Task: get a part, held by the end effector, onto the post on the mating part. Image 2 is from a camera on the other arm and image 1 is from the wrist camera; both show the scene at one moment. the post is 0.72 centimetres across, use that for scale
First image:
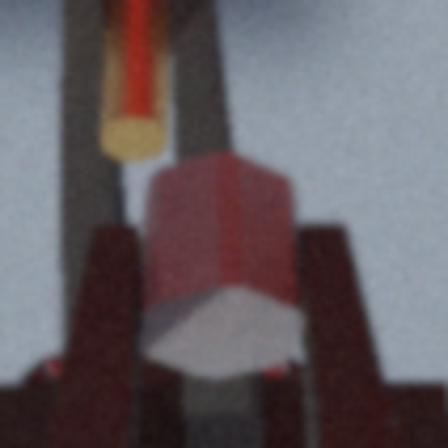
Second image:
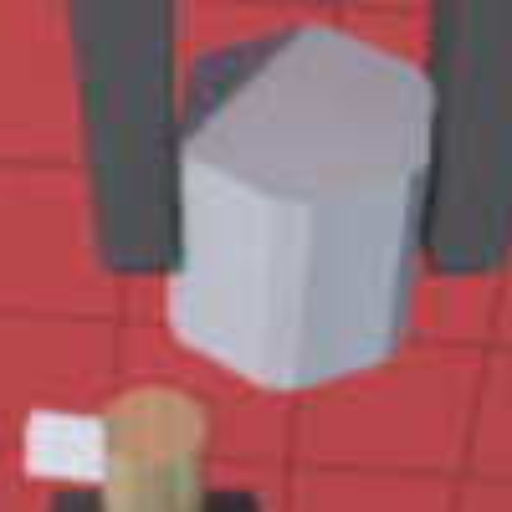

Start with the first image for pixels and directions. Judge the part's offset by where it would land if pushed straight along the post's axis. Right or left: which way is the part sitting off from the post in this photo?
right
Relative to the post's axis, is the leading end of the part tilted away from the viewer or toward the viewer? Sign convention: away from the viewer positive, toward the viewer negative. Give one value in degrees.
-2
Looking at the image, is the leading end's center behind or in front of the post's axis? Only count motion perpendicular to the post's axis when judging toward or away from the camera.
In front
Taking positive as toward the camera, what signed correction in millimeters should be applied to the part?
-2.5 mm
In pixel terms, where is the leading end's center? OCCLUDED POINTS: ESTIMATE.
(218, 199)
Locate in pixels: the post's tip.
(134, 140)
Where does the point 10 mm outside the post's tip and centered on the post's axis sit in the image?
(132, 214)
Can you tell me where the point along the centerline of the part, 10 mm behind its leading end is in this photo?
(219, 282)
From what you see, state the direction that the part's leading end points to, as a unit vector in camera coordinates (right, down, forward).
[0.02, -0.76, 0.64]
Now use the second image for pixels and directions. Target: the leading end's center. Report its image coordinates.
(288, 300)
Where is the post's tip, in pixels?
(153, 426)
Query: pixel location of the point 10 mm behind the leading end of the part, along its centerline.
(298, 184)
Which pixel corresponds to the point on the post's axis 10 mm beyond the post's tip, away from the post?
(153, 321)
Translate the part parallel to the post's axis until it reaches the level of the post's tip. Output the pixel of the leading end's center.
(280, 403)
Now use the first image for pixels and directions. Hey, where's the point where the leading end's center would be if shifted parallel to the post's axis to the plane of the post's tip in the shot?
(216, 125)
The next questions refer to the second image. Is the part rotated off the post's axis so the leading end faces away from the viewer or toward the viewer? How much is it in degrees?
Away, 2 deg
